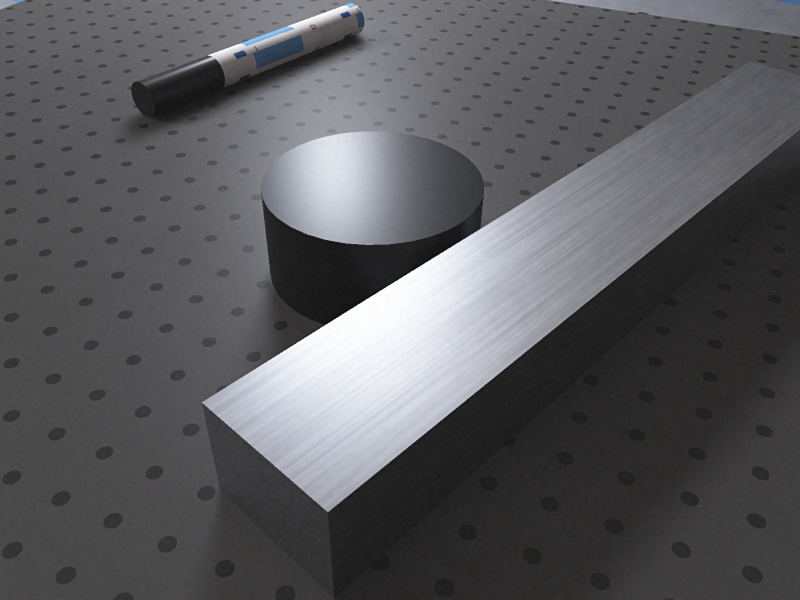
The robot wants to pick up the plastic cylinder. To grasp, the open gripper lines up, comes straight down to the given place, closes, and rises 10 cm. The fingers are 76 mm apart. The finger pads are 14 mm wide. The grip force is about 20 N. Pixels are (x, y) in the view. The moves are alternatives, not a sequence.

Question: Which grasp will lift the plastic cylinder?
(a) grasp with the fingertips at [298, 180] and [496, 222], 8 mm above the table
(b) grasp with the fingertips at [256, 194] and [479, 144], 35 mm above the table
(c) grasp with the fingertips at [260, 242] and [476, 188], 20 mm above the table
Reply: (c)
